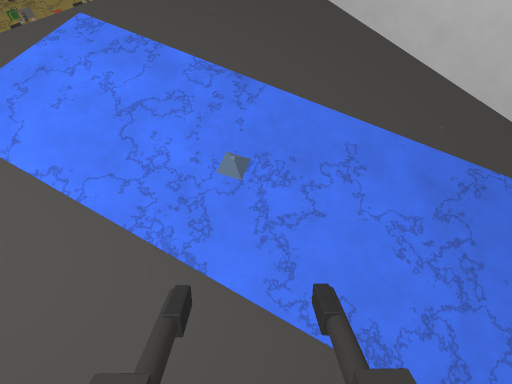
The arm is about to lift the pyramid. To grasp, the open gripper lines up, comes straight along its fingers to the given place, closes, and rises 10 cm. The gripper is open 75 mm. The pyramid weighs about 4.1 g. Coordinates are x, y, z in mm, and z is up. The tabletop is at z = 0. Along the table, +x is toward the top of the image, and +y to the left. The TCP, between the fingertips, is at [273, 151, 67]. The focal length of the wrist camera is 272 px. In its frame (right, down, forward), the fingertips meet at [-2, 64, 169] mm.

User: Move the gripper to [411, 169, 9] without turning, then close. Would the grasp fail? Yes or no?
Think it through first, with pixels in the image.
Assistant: Open fingertips: [199, 160] and [271, 160]
Their height above the table: 9 mm
Way in: clear.
The fingers overlap it by 6 mm from their tips.
They meet a corner or a slope.
That's too steep for friction to hold.
Answer: Yes

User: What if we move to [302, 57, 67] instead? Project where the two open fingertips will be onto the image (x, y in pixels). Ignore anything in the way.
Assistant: [336, 250] and [446, 249]

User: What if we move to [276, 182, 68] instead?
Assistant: [141, 289] and [261, 287]
